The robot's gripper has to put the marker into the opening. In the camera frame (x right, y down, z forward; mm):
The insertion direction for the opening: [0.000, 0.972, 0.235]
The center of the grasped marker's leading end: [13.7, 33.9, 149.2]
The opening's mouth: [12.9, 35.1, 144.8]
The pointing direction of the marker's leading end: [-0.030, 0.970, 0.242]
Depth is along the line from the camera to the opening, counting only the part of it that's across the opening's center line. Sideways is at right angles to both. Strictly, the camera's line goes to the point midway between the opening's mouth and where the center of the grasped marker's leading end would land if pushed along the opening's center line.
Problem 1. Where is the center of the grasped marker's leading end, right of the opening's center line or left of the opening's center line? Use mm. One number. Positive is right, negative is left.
+0.3
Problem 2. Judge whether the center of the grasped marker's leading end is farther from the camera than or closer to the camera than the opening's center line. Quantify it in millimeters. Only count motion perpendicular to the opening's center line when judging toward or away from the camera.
farther, 4.6 mm
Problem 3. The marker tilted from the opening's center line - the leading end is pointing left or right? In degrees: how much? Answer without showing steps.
left, 2 deg
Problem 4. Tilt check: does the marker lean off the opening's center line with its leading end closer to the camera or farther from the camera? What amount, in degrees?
0 deg
